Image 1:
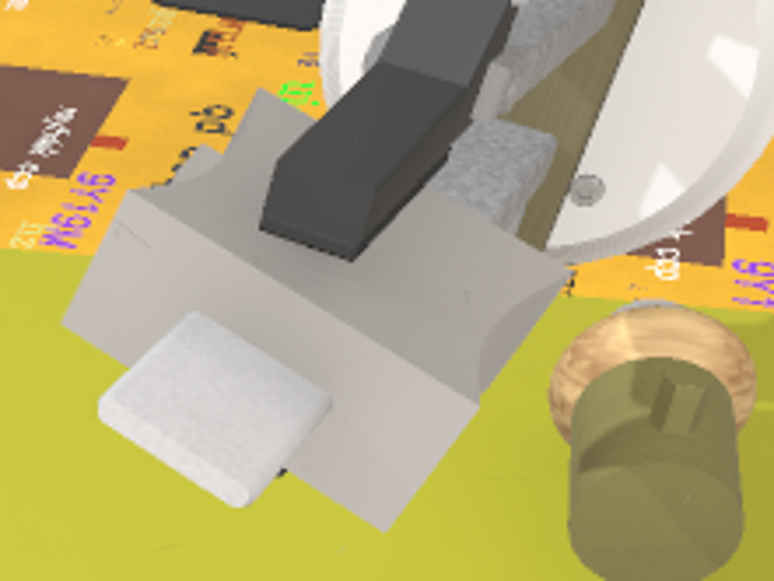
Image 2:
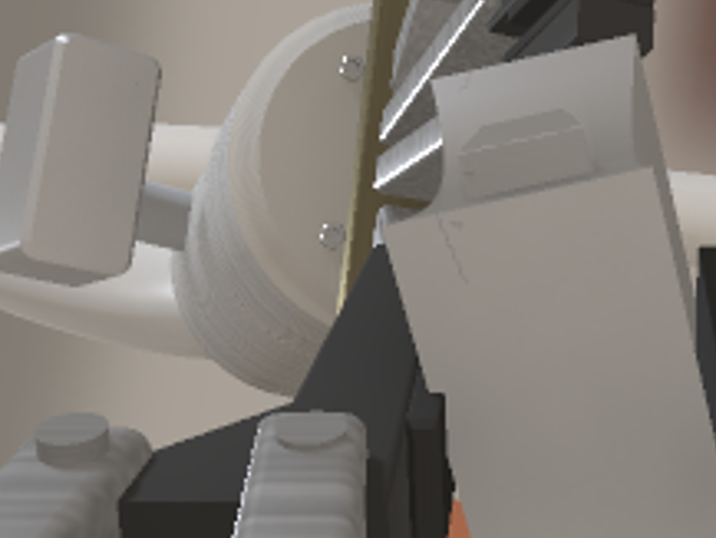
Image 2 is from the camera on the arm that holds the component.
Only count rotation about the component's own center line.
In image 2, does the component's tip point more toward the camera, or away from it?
Away
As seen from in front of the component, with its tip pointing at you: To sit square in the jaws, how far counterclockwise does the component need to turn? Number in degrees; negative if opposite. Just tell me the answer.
13
